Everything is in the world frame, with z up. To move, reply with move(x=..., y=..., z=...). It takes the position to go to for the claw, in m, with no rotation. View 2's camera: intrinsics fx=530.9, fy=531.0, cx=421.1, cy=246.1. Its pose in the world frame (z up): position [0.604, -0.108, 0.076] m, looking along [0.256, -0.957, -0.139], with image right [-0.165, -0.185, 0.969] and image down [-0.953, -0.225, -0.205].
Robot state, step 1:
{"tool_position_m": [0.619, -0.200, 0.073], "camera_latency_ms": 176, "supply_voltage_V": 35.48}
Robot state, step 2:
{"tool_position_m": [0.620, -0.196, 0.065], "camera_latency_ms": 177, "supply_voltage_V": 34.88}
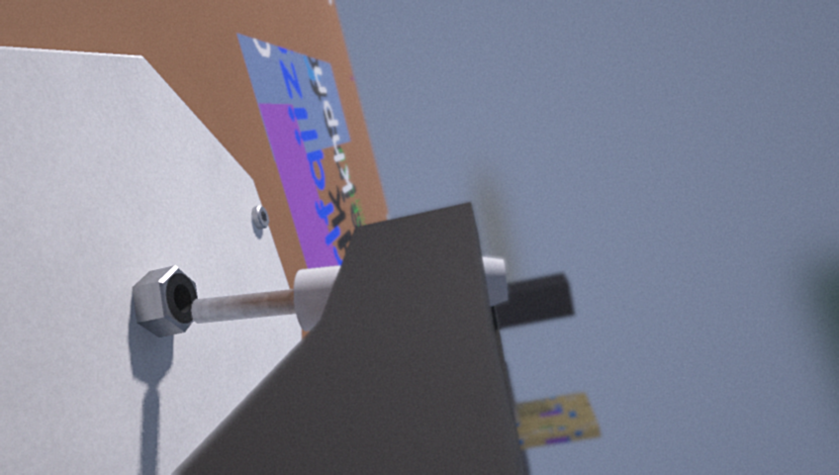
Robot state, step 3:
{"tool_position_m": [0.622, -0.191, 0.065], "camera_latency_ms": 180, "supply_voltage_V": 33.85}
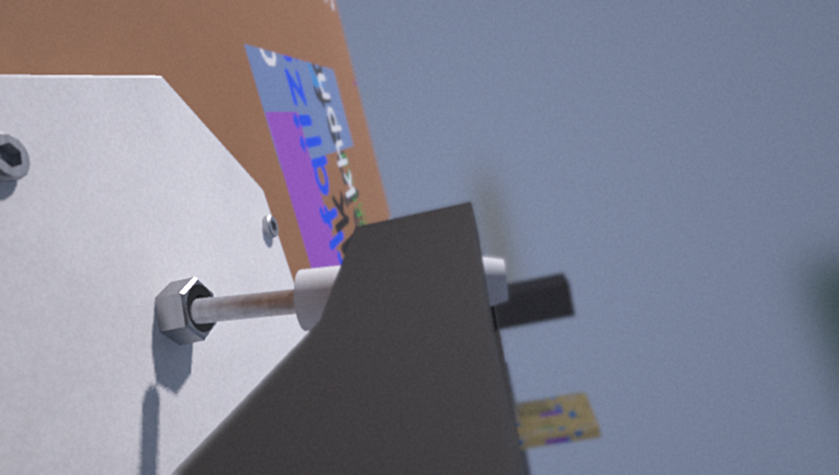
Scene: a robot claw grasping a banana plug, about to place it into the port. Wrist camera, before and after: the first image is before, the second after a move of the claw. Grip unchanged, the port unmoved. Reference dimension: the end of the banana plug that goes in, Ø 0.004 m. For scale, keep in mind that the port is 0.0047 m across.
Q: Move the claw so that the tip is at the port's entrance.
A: move(x=0.623, y=-0.196, z=0.063)
